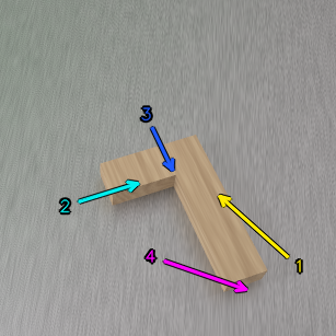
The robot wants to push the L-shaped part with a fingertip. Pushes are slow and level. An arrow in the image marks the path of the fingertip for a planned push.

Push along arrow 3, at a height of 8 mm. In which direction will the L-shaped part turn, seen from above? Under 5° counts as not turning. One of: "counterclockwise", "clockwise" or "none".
none

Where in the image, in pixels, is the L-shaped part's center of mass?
(187, 198)

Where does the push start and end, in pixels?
From (152, 128) to (172, 169)
